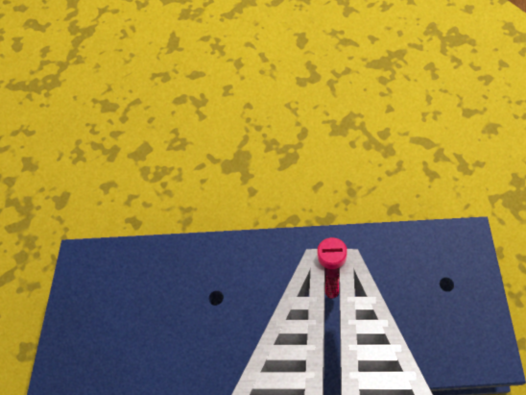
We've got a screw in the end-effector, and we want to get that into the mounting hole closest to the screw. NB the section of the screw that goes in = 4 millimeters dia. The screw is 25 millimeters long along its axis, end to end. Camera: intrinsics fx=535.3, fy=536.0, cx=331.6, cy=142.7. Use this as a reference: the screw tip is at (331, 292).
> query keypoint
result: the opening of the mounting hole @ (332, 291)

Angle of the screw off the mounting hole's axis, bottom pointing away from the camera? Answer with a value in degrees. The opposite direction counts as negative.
-8

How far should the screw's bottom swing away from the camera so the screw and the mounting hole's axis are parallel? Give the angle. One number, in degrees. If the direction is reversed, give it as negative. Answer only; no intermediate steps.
8

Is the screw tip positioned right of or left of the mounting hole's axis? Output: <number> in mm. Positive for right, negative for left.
-0.1

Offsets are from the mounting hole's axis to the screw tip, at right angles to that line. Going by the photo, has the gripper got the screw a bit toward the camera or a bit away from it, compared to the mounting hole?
A bit toward the camera, 1.2 mm.

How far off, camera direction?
1.2 mm too close to the camera.

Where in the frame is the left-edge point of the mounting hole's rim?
(324, 291)

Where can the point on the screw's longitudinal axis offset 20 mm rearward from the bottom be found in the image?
(332, 259)

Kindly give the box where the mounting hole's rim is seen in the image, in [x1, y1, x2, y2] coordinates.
[324, 283, 339, 298]

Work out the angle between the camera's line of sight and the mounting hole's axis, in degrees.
17°

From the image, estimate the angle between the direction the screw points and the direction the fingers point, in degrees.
78°

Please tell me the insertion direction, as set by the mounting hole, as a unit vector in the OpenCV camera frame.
[0.00, 0.53, 0.85]

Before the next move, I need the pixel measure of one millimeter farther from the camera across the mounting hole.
3.4

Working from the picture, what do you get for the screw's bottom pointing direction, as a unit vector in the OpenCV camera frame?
[0.00, 0.64, 0.77]

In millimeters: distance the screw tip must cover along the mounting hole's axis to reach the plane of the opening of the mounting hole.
3.2 mm

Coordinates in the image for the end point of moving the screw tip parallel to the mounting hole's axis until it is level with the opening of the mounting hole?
(331, 295)

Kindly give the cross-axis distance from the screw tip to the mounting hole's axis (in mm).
1.2 mm
